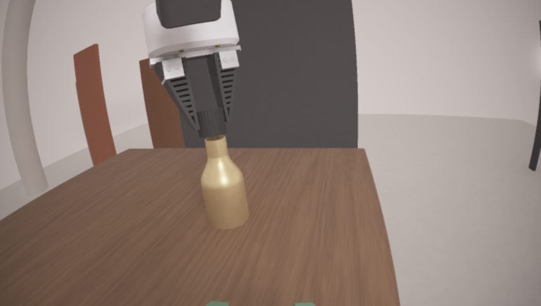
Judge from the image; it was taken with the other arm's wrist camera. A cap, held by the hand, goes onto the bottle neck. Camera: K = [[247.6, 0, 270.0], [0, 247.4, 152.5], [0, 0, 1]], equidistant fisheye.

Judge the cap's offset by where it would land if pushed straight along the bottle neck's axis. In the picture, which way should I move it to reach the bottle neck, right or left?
right
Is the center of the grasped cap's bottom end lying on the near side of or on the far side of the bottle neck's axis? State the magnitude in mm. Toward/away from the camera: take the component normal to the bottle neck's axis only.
Can't tell exactly from this view: probably between 10.0 mm to the near side and 7.0 mm to the far side. I'd look again from closer, or from another side.
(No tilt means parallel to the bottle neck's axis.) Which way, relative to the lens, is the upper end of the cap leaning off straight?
Away from the lens
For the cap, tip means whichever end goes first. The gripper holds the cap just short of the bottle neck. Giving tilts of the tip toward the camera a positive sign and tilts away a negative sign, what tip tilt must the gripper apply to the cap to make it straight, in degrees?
-6°
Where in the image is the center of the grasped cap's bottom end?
(213, 134)
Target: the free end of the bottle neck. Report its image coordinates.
(215, 137)
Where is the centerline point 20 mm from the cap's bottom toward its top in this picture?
(209, 113)
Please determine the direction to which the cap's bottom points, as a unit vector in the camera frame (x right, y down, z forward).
[0.15, 0.96, 0.23]
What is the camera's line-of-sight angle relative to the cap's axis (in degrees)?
83°
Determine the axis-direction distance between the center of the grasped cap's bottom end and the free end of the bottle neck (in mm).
4.1 mm
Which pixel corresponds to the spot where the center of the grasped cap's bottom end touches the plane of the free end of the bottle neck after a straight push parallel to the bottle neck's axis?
(213, 138)
